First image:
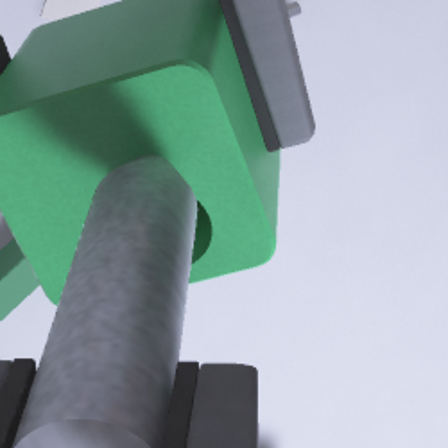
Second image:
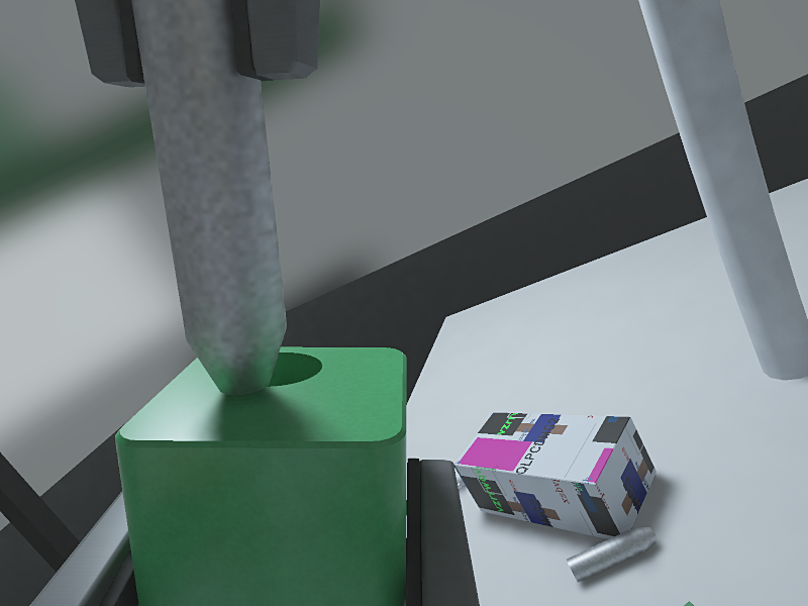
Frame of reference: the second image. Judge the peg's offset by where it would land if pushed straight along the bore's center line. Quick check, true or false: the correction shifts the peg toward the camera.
False

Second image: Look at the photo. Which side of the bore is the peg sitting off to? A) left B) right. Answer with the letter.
A

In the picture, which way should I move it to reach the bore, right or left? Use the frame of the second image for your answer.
right

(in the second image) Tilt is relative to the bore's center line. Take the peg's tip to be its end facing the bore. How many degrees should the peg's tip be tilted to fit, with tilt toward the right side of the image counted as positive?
-3°

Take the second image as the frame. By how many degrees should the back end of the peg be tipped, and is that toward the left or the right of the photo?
3°, toward the right.
